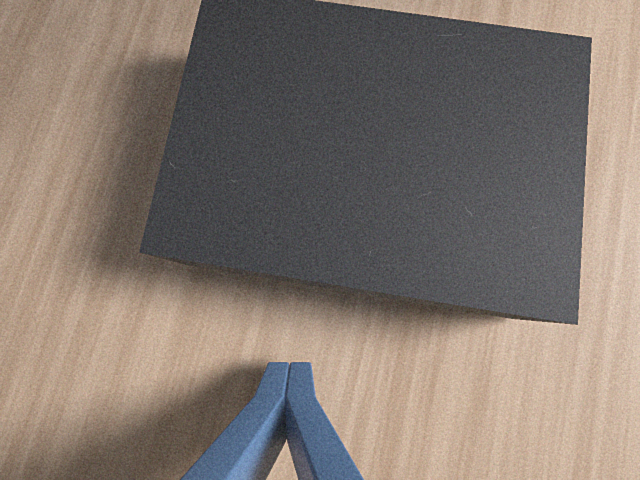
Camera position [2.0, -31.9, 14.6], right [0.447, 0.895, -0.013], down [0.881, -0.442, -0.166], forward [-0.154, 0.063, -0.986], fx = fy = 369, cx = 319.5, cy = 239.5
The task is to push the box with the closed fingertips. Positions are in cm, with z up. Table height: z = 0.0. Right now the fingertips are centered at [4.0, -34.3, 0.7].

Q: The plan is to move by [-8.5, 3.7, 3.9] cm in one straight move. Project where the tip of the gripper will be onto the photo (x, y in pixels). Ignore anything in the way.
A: [263, 84]

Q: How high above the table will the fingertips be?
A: 4.7 cm

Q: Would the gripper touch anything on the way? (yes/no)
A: yes

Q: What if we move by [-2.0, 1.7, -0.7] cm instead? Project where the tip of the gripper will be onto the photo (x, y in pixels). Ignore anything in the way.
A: [309, 311]

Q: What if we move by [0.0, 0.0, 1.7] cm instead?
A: [285, 395]

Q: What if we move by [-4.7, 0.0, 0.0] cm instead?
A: [236, 266]
